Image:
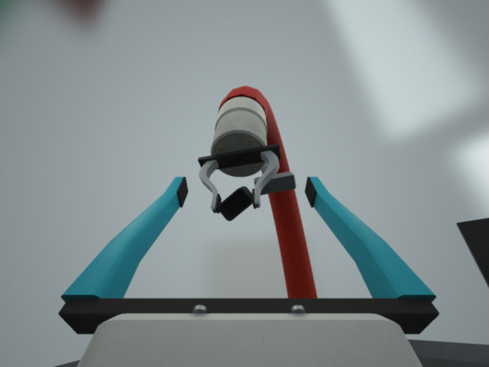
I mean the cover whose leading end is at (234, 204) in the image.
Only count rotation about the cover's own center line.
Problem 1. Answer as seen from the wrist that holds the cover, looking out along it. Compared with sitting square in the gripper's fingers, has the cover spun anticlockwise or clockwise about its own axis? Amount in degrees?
clockwise, 31°
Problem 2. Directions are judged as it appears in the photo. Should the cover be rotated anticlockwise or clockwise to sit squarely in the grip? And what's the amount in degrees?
clockwise, 31°
